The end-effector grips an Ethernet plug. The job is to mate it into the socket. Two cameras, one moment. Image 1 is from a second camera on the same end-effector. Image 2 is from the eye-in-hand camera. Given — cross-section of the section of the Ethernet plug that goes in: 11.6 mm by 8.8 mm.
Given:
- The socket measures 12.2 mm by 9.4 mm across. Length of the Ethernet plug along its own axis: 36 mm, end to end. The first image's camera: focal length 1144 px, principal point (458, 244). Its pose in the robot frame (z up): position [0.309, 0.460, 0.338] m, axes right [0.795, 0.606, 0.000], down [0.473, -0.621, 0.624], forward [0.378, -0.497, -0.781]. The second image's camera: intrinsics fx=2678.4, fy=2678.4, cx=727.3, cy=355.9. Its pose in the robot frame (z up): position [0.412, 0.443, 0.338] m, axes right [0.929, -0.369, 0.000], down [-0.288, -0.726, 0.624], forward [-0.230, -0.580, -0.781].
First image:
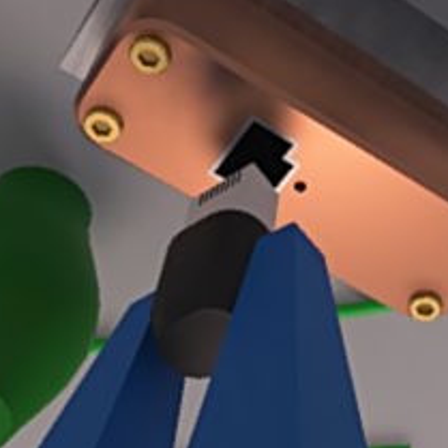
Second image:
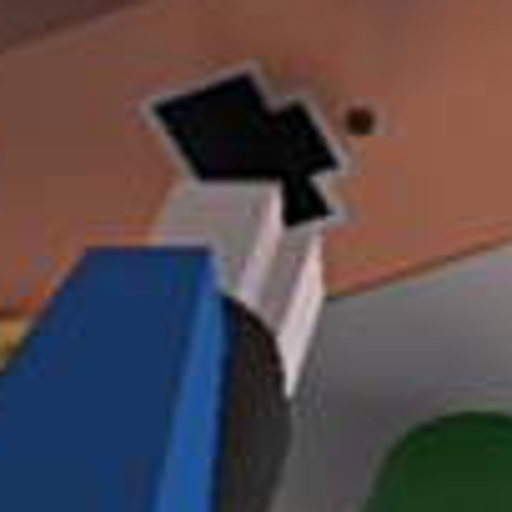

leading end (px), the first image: (235, 196)
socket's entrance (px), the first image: (253, 158)
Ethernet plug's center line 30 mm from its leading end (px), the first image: (210, 316)
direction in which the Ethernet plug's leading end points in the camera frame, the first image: [-0.06, -0.55, 0.83]
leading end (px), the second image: (236, 258)
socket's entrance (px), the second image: (243, 160)
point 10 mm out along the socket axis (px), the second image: (221, 249)
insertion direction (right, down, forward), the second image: [0.00, -0.62, 0.78]
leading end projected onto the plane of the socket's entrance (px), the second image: (253, 188)
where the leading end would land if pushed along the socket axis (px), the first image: (243, 166)
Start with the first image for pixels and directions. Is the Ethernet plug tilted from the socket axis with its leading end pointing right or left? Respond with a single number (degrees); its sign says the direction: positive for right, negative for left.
-1
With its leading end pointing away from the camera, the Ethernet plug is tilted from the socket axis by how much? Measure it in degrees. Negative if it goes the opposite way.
6
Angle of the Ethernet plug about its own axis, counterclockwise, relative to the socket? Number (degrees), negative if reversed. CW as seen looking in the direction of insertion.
-22
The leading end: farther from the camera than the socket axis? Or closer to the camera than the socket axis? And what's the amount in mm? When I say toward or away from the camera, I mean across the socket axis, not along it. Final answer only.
farther, 2 mm
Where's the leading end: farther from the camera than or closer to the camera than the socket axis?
farther
